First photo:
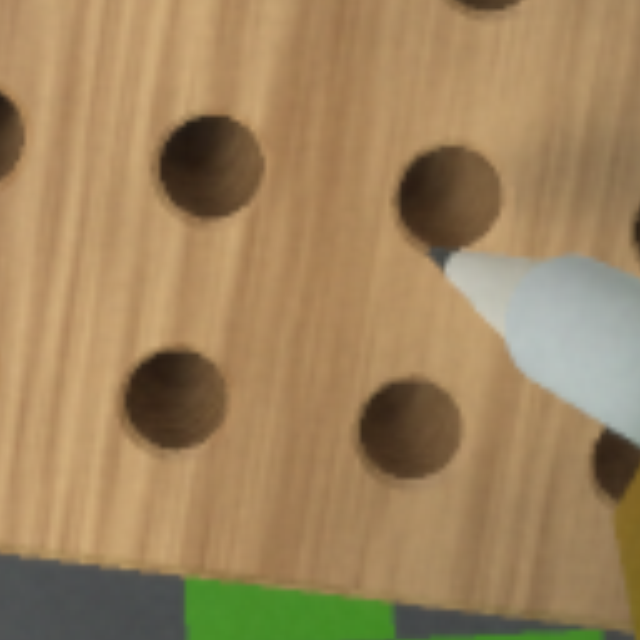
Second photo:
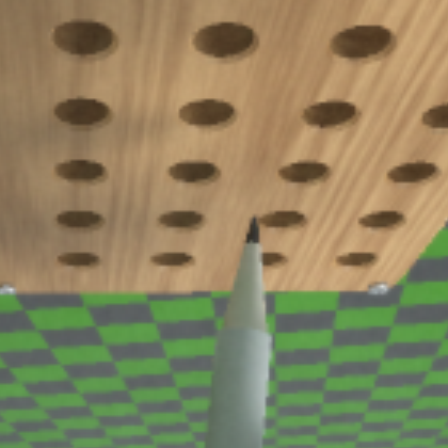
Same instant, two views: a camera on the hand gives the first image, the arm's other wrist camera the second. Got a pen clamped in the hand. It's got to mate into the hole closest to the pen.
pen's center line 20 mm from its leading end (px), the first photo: (582, 329)
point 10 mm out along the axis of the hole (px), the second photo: (209, 174)
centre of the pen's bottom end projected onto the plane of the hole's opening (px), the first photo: (373, 194)
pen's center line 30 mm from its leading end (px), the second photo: (236, 415)
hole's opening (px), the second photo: (206, 116)
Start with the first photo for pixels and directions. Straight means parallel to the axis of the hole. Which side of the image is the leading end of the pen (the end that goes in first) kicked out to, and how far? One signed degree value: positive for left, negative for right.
9°
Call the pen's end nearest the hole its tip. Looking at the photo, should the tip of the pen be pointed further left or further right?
It should be pointed further right.
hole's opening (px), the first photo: (452, 200)
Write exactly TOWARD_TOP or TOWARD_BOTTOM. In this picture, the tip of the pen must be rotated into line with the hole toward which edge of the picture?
TOWARD_TOP
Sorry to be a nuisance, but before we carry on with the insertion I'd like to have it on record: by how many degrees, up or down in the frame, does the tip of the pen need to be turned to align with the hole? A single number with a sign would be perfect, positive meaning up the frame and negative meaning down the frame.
+3°
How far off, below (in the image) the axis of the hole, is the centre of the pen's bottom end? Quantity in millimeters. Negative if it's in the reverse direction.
0
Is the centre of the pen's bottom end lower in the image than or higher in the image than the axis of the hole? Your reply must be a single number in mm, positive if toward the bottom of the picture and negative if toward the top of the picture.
0
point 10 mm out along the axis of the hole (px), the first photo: (492, 232)
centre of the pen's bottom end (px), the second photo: (254, 216)
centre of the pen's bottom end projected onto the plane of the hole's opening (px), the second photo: (247, 115)
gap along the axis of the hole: 17 mm
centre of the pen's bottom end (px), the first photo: (432, 252)
